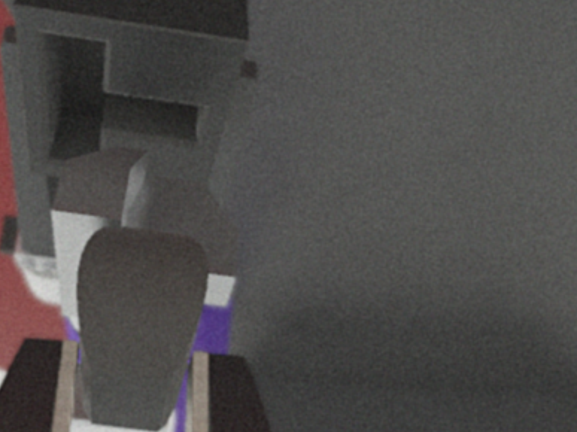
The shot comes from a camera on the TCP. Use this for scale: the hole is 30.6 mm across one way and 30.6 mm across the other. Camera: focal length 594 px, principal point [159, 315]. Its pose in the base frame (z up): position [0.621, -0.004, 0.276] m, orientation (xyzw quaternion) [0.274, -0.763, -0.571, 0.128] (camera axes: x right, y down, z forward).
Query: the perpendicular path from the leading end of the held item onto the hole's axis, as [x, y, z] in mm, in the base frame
[9.3, 0.0, -0.7]

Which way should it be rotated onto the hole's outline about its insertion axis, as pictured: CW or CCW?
CW

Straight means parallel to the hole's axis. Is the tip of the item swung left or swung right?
It's swung right.

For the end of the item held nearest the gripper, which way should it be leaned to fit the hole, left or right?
right

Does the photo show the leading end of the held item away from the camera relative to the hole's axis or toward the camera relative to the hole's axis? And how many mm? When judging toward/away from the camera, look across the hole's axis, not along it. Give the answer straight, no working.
away, 5 mm

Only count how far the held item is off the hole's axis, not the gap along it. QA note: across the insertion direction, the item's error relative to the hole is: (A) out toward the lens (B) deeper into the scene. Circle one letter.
B

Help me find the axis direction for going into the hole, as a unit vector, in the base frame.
[-0.07, 0.20, -0.98]

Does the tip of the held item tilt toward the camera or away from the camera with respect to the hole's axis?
away

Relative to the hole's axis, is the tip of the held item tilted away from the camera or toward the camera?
away

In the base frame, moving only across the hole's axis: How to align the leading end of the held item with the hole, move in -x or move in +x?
+x

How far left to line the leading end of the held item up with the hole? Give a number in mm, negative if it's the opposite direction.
8

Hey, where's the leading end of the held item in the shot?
[157, 185]

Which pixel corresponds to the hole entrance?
[123, 116]

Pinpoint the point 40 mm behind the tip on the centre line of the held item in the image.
[132, 368]

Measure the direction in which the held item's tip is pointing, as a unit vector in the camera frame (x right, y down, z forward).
[0.10, -0.84, 0.53]

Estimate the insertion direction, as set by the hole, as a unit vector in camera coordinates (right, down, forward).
[0.06, -0.86, 0.50]

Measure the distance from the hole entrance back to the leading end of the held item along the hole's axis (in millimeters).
13 mm

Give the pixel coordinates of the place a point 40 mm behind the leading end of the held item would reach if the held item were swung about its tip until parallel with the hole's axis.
[141, 372]

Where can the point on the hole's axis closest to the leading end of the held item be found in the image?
[117, 163]

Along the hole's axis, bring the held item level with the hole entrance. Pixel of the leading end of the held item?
[161, 140]
